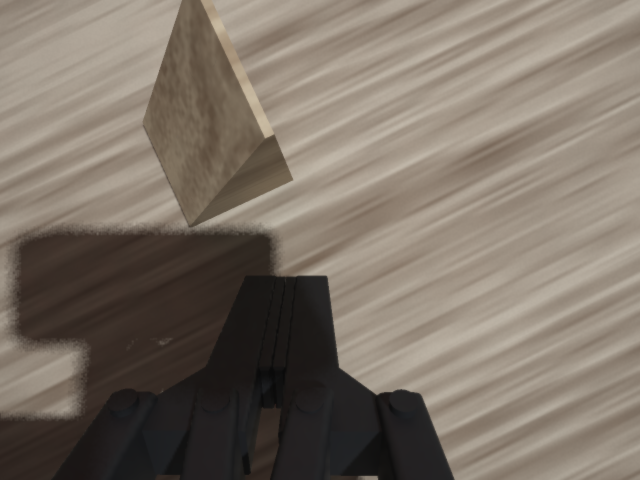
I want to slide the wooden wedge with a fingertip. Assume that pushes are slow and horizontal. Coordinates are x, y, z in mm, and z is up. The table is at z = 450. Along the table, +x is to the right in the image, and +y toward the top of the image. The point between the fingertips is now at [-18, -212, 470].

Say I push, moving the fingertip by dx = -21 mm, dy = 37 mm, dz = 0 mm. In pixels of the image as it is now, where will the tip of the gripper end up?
[209, 156]

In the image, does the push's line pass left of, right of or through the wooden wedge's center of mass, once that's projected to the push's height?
Left of it

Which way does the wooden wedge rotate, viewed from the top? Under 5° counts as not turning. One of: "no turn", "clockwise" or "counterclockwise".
clockwise

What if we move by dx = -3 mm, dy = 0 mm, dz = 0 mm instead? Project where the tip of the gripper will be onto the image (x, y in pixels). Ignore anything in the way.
[275, 293]
